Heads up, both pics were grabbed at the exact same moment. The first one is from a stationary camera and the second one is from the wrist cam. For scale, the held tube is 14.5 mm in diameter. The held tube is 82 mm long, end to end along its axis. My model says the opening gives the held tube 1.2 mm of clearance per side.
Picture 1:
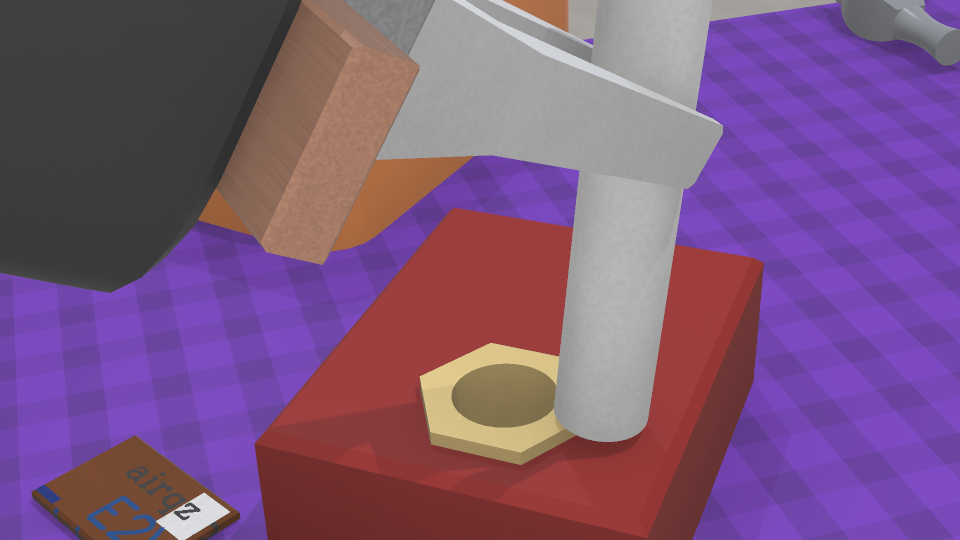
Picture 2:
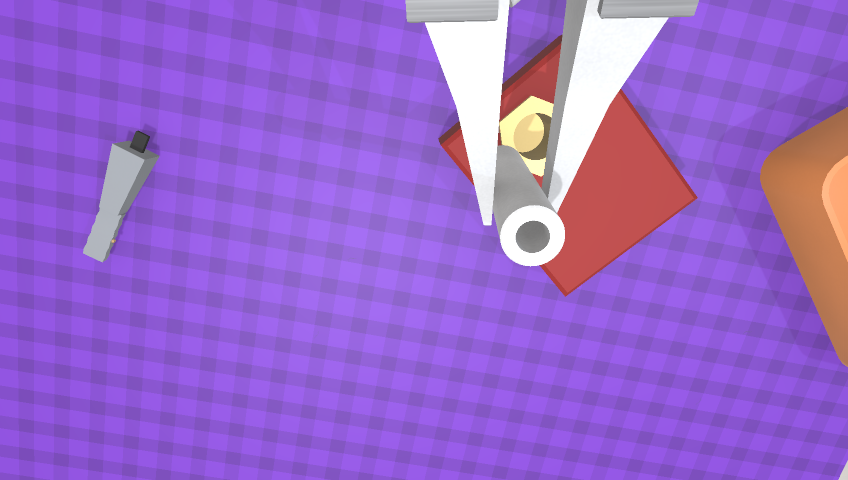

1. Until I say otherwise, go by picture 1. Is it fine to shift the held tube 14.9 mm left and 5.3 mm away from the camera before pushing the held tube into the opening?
Not yet. Swing the held tube's back end 5° left, pivoting on its tip. Then make that move, and slide it straight in.
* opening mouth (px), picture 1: (504, 394)
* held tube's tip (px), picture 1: (600, 411)
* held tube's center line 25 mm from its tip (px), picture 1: (618, 274)
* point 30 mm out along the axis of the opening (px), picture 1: (501, 229)
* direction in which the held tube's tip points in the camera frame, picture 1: [-0.05, 0.84, 0.54]
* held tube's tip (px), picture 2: (502, 164)
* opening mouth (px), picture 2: (536, 136)
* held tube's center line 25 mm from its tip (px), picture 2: (508, 180)
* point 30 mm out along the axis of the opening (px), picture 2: (557, 145)
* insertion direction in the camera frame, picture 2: [-0.02, -0.28, 0.96]
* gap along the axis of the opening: 0.8 mm
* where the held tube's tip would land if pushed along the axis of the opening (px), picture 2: (502, 164)
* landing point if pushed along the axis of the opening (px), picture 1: (600, 415)
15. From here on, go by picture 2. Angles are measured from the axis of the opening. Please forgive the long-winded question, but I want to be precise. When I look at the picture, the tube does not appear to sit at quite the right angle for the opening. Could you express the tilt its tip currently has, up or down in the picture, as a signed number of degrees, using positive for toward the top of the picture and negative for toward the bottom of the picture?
+4°
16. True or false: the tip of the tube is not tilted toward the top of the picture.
False
